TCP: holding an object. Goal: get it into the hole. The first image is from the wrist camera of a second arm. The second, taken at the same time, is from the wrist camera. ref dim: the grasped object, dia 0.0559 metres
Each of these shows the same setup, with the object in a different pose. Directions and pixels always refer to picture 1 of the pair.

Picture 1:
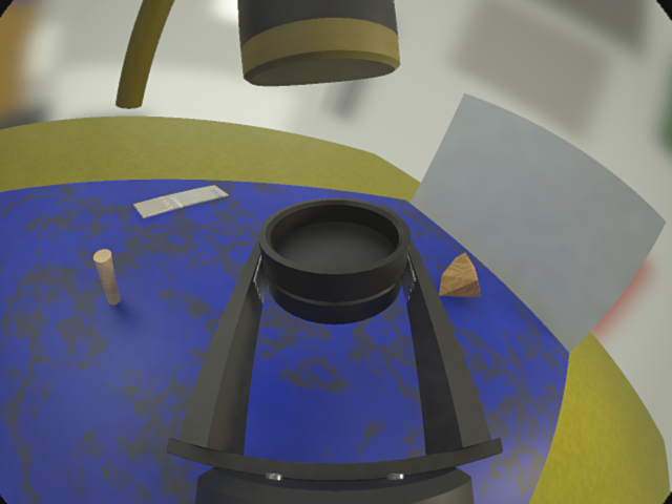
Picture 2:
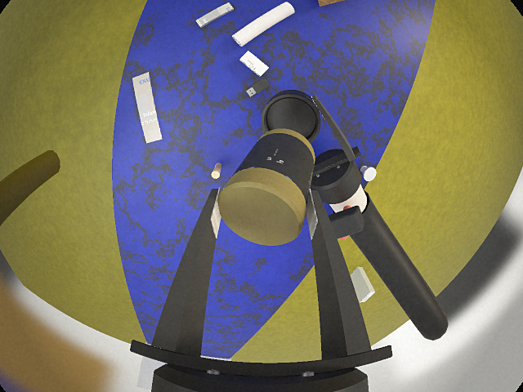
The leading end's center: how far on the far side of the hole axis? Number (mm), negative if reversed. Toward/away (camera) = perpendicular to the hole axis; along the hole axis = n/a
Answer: -5.6
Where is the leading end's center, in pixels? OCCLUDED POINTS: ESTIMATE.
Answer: [322, 74]
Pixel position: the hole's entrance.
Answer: [334, 226]

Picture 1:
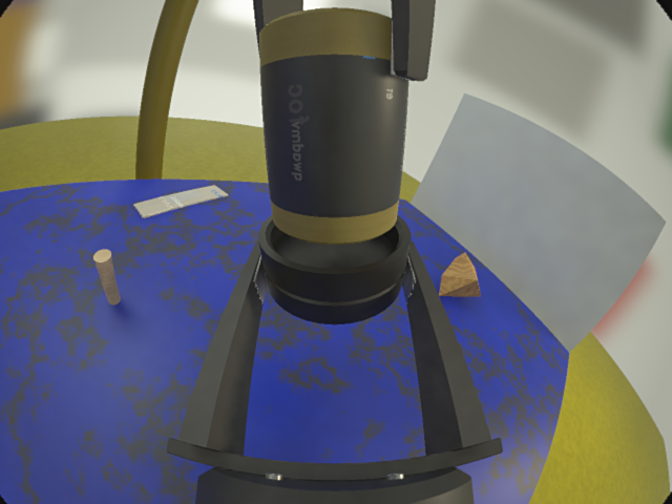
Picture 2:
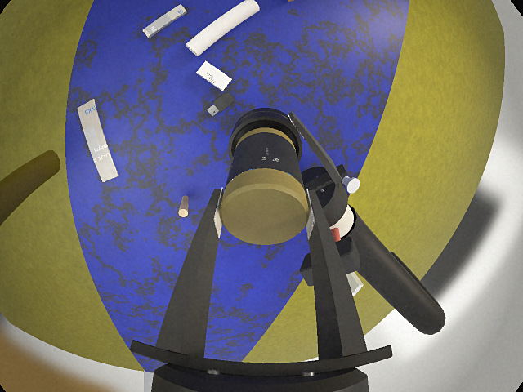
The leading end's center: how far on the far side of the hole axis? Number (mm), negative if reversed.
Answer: 0.0
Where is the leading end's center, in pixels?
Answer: [334, 214]
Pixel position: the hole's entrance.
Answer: [334, 226]
